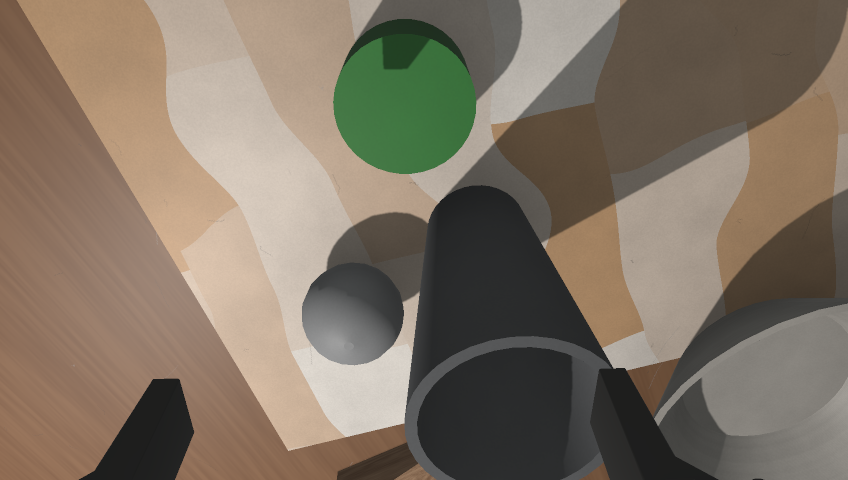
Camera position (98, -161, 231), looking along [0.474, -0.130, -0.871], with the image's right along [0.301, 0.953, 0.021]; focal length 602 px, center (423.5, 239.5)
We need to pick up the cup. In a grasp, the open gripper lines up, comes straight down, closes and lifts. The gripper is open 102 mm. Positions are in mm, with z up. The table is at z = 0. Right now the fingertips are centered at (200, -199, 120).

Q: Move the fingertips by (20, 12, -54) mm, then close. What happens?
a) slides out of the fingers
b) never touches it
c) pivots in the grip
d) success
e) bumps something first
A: d

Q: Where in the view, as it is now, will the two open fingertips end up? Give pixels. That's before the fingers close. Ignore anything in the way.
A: (298, 323) and (595, 316)

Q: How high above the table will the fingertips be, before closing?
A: 65 mm

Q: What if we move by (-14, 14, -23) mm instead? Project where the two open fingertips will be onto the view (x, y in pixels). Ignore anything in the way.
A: (237, 295) and (615, 286)

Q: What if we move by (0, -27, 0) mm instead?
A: (91, 431) and (489, 422)

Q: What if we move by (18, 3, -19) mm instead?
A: (247, 400) and (596, 391)

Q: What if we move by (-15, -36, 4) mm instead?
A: (17, 410) and (441, 400)

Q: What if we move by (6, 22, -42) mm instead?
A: (303, 304) and (629, 297)

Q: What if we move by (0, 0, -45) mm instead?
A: (233, 302) and (556, 295)

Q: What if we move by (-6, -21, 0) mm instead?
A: (99, 409) and (507, 399)
